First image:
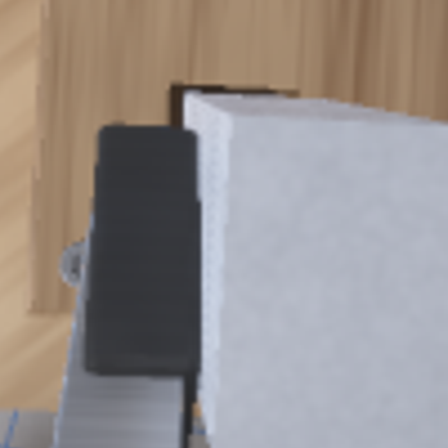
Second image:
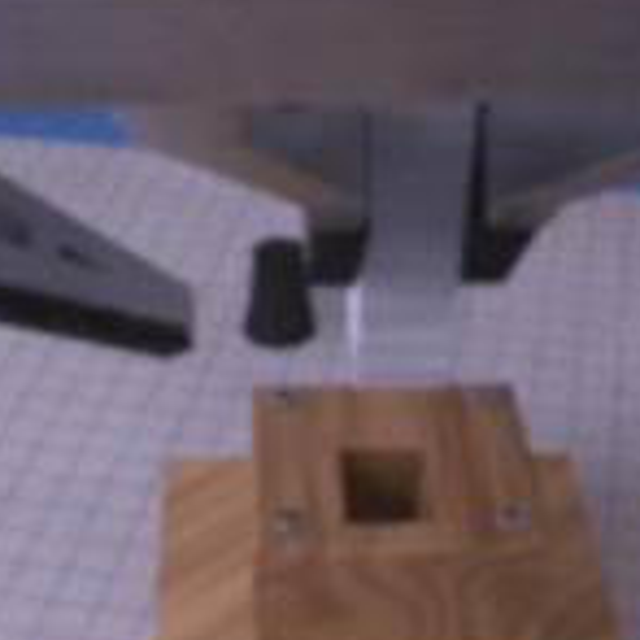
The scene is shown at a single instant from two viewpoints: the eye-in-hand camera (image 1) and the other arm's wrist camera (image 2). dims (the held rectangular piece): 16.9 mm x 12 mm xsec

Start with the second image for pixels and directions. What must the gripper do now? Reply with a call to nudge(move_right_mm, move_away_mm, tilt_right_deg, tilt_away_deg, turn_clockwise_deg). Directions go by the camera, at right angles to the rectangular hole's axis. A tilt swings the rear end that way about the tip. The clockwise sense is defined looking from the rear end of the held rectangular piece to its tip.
nudge(0.0, -0.2, 0, 0, 0)
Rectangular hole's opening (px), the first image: [230, 177]
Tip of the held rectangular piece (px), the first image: [251, 197]
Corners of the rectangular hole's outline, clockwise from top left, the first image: [169, 83], [299, 90], [290, 270], [159, 264]
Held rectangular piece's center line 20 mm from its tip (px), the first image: [278, 225]
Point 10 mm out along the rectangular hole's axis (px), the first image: [238, 186]
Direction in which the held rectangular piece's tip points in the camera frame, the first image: [-0.05, 0.02, 1.00]
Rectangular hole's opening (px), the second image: [385, 484]
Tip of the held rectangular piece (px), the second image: [395, 352]
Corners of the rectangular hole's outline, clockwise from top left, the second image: [337, 449], [424, 448], [436, 523], [344, 524]
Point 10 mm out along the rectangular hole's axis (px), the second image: [390, 428]
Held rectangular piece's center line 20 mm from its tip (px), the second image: [406, 214]
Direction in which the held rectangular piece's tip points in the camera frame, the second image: [0.01, 0.72, 0.69]
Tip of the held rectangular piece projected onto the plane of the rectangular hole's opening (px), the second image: [385, 483]
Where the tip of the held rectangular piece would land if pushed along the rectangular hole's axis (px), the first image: [229, 174]
